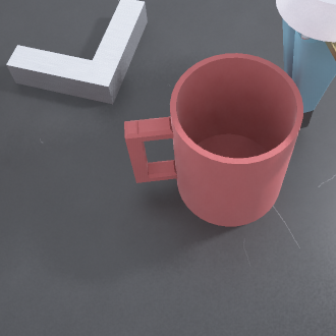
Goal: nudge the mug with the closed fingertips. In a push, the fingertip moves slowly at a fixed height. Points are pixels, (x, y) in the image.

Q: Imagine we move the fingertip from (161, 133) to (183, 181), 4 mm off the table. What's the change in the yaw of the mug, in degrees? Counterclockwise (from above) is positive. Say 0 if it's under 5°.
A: 29
